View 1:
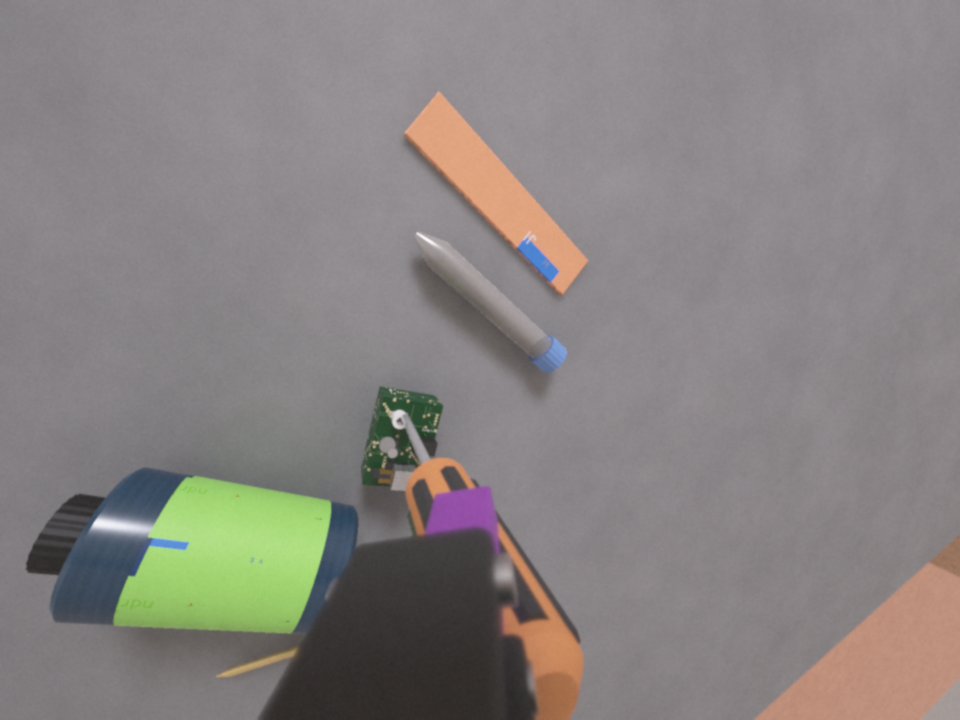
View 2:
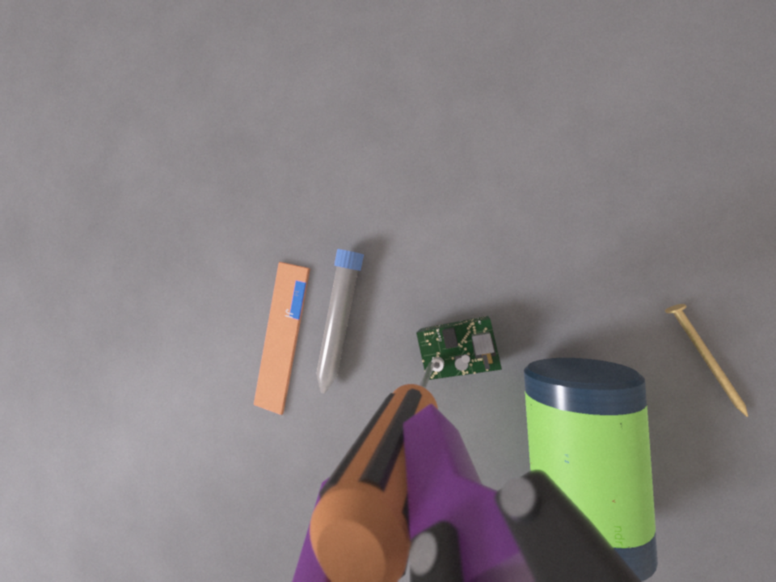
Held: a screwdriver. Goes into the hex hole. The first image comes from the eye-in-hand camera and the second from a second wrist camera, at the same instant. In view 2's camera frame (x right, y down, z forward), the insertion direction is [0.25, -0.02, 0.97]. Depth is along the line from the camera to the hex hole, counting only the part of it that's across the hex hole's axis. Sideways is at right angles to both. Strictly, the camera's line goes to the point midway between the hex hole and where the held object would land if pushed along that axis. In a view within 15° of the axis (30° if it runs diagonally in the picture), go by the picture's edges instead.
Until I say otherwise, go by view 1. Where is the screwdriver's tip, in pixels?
(405, 417)
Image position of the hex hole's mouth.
(400, 421)
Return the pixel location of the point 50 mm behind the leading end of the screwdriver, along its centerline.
(429, 471)
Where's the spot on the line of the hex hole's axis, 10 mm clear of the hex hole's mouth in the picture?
(404, 429)
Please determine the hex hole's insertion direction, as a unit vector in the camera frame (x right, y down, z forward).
[-0.34, -0.19, 0.92]
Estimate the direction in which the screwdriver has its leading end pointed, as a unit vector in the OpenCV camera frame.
[-0.34, -0.19, 0.92]
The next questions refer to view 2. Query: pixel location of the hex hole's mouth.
(436, 365)
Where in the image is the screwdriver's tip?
(431, 364)
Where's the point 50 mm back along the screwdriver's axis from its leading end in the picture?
(417, 398)
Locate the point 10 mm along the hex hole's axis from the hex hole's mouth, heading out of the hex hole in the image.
(435, 370)
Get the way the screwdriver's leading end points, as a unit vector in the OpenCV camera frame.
[0.25, -0.02, 0.97]
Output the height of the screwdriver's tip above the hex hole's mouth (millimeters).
1.4 mm
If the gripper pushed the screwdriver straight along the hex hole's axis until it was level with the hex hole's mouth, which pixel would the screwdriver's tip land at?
(431, 364)
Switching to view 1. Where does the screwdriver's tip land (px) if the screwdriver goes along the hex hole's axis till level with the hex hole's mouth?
(404, 416)
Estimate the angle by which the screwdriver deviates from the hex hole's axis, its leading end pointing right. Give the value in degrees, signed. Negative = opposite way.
0
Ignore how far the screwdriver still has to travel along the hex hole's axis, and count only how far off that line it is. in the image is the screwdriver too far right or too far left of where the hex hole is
too far right
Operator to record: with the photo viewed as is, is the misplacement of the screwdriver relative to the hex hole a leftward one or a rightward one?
Rightward
